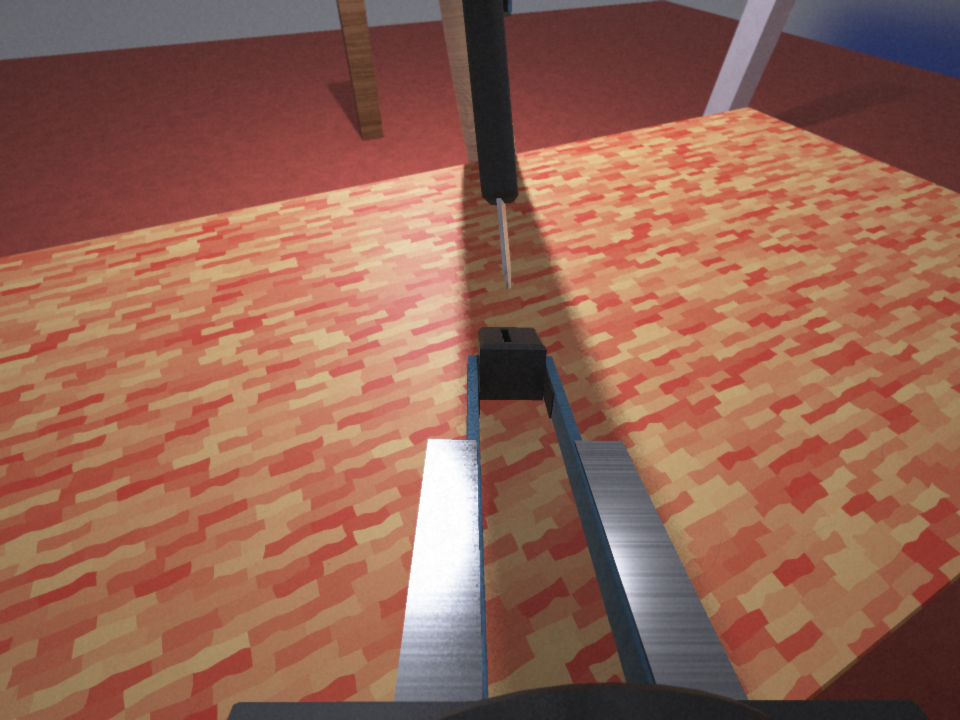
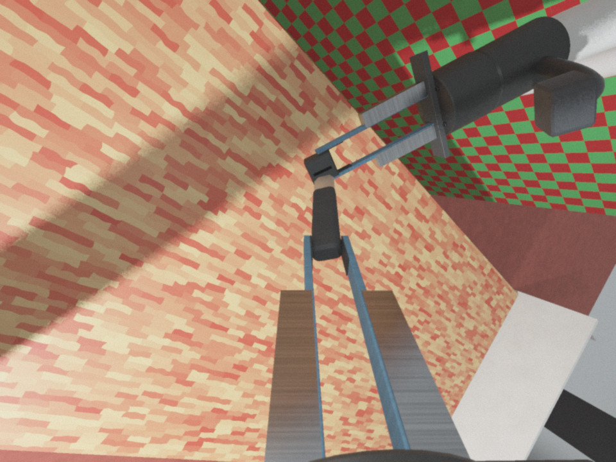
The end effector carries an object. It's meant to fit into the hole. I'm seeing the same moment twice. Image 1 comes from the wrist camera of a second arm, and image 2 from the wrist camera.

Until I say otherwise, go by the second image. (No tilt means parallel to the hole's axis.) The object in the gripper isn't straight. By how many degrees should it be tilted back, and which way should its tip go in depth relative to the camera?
8°, tip away from the camera
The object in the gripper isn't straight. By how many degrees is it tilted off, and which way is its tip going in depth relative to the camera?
8°, tip toward the camera
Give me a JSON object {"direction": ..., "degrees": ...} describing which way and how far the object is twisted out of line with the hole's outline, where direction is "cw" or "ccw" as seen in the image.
{"direction": "cw", "degrees": 10}
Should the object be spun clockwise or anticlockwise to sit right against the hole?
anticlockwise
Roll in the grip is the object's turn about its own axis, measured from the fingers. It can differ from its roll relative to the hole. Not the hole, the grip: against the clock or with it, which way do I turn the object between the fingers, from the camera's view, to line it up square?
with
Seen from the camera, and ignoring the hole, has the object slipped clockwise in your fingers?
No
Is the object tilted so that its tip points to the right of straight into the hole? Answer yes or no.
yes
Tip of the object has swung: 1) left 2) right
2
